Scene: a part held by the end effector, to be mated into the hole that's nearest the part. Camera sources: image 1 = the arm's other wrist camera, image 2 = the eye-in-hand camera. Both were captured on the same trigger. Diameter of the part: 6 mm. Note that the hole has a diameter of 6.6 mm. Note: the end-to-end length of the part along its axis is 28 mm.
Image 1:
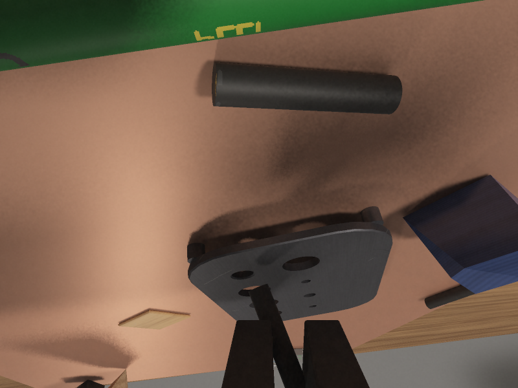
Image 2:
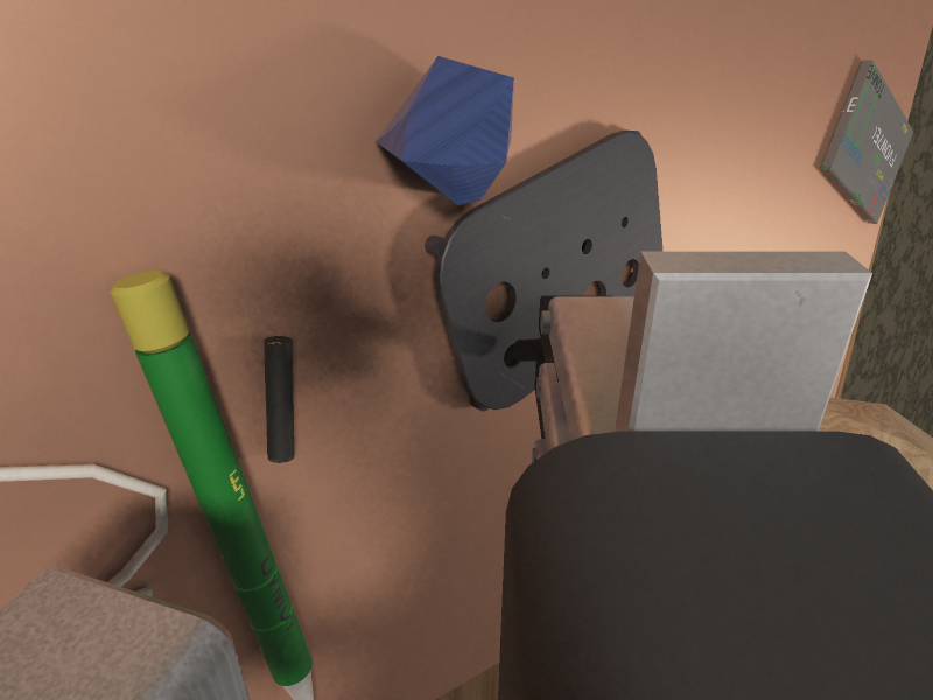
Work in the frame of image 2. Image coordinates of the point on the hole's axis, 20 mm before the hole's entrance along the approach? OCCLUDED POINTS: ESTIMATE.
[566, 377]

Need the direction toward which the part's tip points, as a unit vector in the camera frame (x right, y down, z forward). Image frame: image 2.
[-0.74, 0.03, 0.67]

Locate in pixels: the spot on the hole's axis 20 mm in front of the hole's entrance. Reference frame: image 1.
[250, 346]

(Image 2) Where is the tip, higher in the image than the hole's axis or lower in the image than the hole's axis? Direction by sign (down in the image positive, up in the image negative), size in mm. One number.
-2

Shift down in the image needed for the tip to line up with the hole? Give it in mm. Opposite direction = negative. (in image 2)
2

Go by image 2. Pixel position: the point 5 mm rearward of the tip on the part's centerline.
[534, 349]

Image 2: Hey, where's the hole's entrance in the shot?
[513, 355]

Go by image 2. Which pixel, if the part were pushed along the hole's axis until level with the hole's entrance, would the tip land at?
[507, 345]

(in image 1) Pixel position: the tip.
[258, 287]

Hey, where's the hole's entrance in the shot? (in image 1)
[242, 275]

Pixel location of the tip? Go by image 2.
[520, 350]

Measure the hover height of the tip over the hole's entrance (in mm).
5 mm

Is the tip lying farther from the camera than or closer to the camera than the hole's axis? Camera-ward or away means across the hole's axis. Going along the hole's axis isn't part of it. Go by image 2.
Closer

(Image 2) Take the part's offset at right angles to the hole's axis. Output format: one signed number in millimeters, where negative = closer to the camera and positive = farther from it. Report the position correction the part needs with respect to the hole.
4

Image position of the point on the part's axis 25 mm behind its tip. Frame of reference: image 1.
[292, 377]

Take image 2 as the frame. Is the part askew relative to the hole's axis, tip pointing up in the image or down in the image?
Down

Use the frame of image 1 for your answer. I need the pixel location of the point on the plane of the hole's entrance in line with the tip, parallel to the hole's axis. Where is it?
[255, 271]

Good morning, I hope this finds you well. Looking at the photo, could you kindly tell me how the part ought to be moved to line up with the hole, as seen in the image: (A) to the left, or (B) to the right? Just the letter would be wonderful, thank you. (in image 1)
A

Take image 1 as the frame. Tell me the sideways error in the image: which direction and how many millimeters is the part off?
Right, 4 mm
